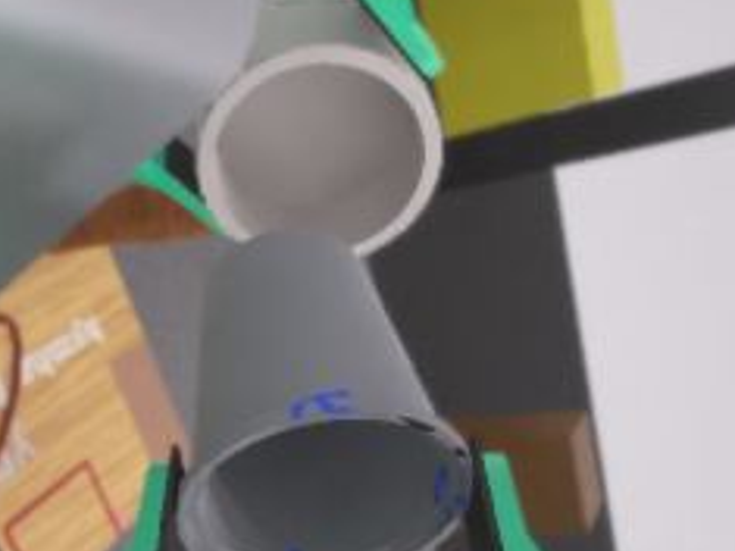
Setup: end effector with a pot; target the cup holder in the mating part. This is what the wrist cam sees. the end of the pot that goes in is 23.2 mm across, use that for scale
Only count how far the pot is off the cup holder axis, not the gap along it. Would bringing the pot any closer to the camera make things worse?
No
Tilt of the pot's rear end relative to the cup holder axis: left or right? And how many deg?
4° right
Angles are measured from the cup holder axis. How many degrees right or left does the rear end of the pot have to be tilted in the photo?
4° left.
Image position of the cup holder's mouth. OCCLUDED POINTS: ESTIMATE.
(319, 167)
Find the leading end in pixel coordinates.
(285, 297)
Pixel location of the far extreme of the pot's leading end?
(293, 354)
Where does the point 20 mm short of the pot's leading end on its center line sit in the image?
(306, 403)
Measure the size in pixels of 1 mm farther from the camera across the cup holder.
5.6
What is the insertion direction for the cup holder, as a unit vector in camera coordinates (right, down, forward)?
[-0.06, -0.73, 0.68]
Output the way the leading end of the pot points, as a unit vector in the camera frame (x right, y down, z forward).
[-0.13, -0.74, 0.66]
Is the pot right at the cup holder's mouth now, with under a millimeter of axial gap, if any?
No
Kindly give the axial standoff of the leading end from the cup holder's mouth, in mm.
27.4
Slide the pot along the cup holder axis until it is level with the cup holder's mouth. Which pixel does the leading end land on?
(275, 188)
